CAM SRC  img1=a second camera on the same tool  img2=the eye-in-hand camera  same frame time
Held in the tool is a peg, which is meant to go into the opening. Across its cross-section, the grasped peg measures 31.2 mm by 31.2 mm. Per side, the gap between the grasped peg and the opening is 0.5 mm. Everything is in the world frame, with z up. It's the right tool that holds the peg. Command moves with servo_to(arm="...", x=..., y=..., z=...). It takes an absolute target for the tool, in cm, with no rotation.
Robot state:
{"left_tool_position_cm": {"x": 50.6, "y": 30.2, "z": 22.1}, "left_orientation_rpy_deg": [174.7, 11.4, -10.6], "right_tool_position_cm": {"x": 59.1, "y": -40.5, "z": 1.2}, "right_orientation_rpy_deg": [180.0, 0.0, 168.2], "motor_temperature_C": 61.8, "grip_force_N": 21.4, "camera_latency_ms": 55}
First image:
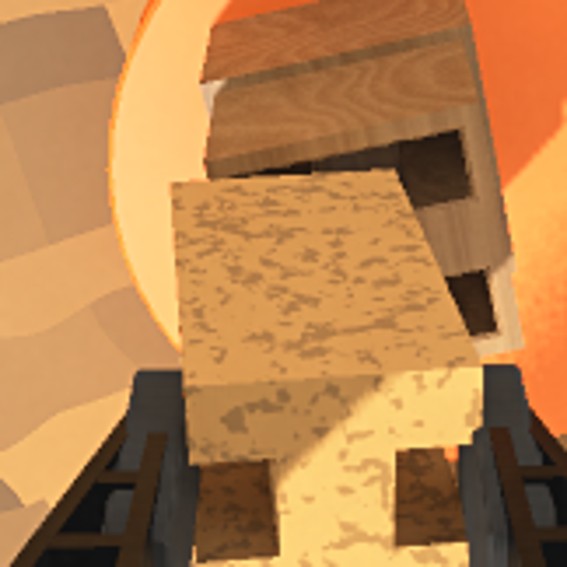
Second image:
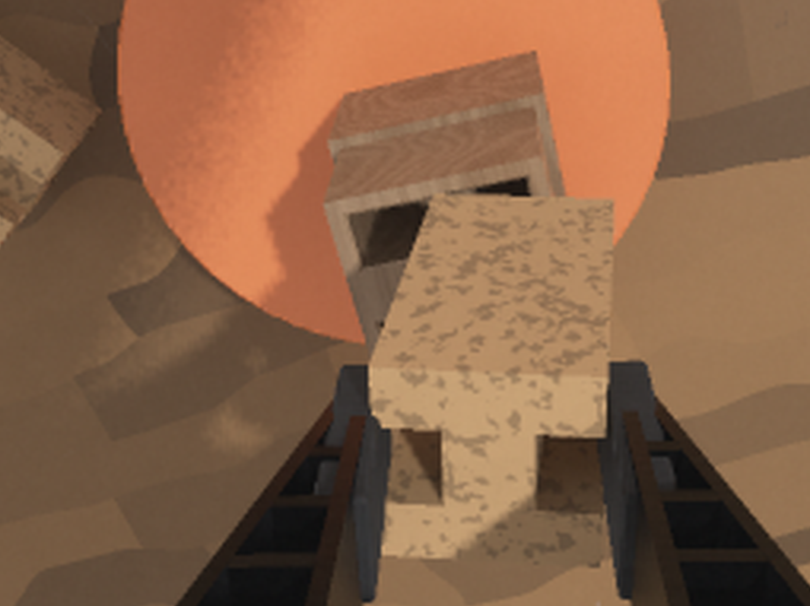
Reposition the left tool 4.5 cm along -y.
servo_to(arm="left", x=50.6, y=25.7, z=22.1)
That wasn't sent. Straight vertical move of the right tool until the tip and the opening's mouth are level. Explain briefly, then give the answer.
Now at {"x": 59.1, "y": -40.5, "z": 1.2}
Move by {"x": 0.0, "y": 0.0, "z": -0.3}
x: 59.1 + 0.0 = 59.1
y: -40.5 + 0.0 = -40.5
z: 1.2 - 0.3 = 0.9
So: servo_to(arm="right", x=59.1, y=-40.5, z=0.9)
